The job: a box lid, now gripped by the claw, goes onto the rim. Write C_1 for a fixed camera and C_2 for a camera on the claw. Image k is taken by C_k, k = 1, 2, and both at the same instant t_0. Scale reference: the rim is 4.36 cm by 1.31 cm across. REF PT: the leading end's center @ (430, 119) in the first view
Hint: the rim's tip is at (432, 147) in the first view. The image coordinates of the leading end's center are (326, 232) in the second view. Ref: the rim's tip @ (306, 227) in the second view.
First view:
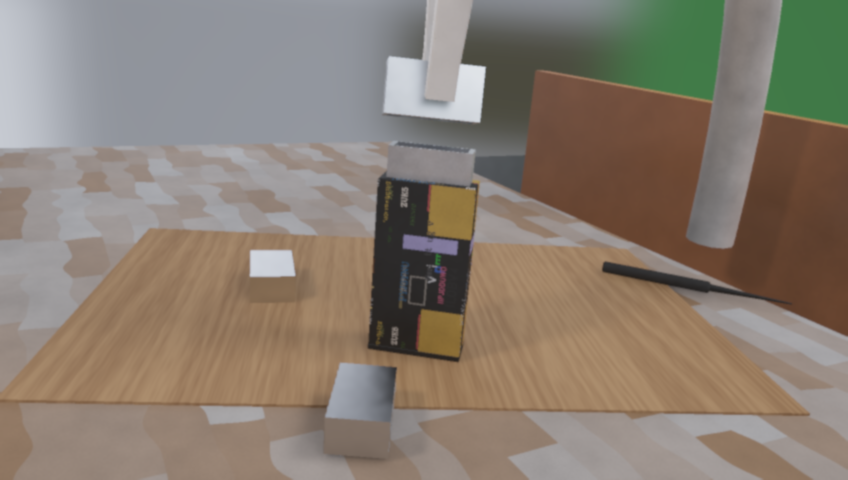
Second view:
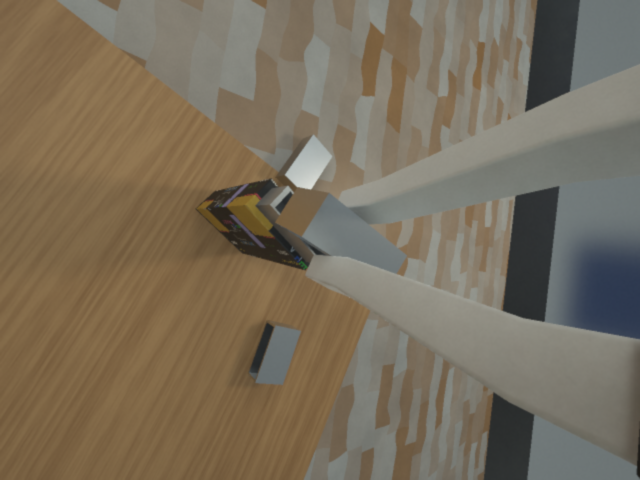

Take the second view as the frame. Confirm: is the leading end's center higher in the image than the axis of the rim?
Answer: no

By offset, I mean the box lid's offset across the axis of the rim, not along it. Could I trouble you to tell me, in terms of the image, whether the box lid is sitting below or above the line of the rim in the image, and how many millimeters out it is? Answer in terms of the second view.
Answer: Below, 1.6 mm
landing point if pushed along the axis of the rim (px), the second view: (309, 231)

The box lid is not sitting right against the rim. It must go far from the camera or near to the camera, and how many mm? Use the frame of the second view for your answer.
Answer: Near to the camera, by 1.7 mm.
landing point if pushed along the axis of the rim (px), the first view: (427, 146)

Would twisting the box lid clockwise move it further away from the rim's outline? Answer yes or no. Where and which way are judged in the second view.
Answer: No

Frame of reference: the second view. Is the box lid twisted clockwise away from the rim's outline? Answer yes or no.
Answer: No
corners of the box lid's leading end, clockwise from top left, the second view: (297, 186), (368, 240), (350, 270), (274, 222)
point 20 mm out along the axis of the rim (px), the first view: (435, 108)
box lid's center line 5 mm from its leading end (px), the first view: (431, 109)

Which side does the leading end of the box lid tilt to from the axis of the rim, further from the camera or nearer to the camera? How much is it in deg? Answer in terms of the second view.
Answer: further, 7°

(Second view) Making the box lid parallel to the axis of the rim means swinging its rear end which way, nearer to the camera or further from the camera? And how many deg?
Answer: further, 7°
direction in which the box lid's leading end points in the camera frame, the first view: [-0.09, 0.99, 0.10]
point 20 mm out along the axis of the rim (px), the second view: (331, 229)

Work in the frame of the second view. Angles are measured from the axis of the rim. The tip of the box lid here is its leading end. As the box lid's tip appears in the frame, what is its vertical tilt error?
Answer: Tip tilted up

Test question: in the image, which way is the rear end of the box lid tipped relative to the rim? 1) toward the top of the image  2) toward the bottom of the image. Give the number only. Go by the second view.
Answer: 2
